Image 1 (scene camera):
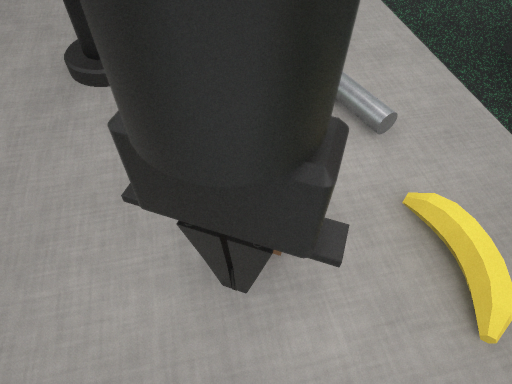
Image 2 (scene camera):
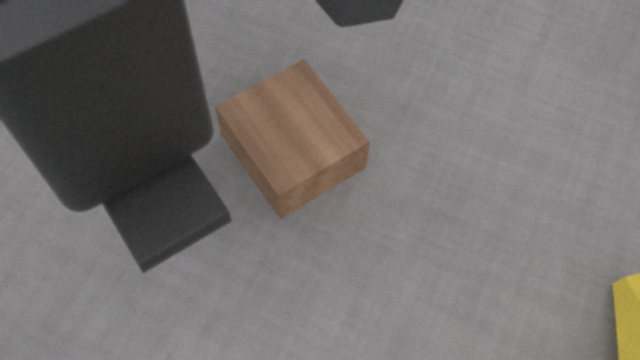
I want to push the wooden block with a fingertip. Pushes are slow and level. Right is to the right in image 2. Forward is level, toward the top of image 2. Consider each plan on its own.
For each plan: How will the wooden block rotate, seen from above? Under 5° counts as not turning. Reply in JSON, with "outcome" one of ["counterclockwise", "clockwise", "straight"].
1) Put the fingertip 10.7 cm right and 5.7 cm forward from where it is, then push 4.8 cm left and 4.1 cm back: {"outcome": "clockwise"}
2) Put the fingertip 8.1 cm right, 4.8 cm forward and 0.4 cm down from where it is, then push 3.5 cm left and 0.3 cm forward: {"outcome": "counterclockwise"}
